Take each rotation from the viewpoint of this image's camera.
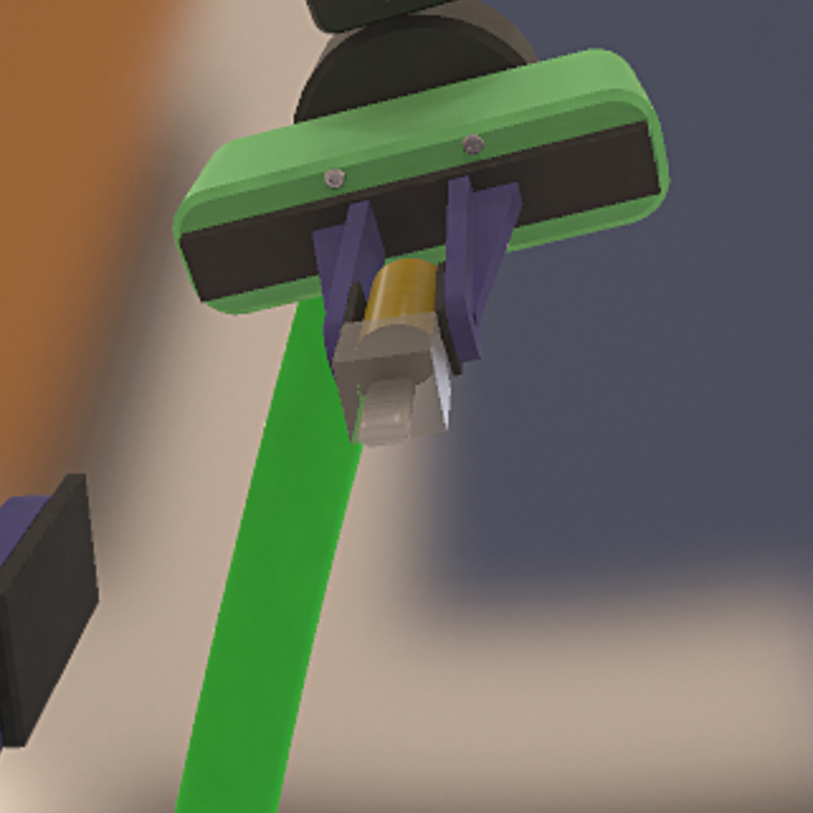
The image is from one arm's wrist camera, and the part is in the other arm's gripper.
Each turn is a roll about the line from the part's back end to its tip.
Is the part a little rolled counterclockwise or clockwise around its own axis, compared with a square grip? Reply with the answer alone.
Clockwise
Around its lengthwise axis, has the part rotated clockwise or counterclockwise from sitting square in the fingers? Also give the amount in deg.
4.9° clockwise
